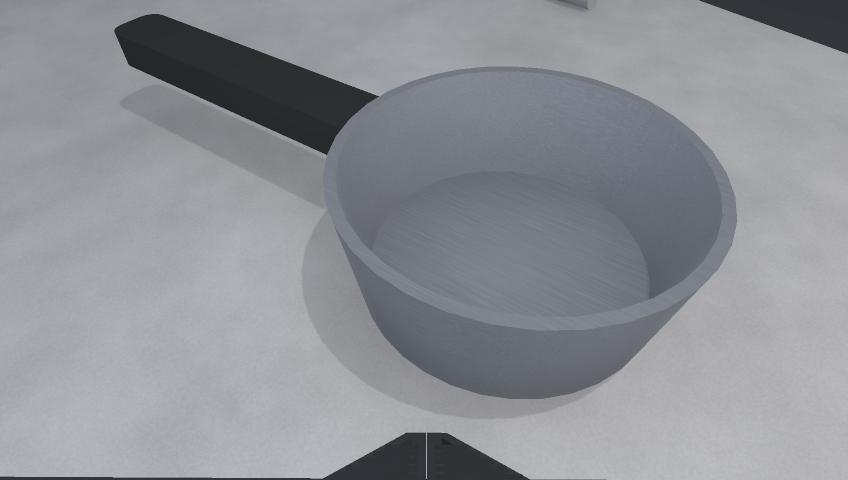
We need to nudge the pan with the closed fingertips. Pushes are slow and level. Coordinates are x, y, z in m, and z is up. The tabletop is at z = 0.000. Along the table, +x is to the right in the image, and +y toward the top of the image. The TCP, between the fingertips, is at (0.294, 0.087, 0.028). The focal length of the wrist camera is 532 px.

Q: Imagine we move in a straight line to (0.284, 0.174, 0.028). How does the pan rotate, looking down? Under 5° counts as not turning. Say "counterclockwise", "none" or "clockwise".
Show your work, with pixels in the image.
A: The push goes from (426, 442) to (395, 174).
In the image, it goes mostly up.
The center of mass is at (478, 215). Projected to the push's height, it's at (480, 188).
The push's line passes left of the center of mass.
Pushing up, left of the center of mass, turns it clockwise.
Answer: clockwise

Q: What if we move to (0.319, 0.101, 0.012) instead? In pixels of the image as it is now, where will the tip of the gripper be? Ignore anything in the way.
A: (527, 415)

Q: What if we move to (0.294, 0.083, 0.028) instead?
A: (426, 464)

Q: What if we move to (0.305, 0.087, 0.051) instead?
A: (489, 387)

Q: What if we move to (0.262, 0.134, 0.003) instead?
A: (322, 322)

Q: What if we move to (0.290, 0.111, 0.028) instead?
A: (409, 342)

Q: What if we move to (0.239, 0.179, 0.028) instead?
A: (258, 165)
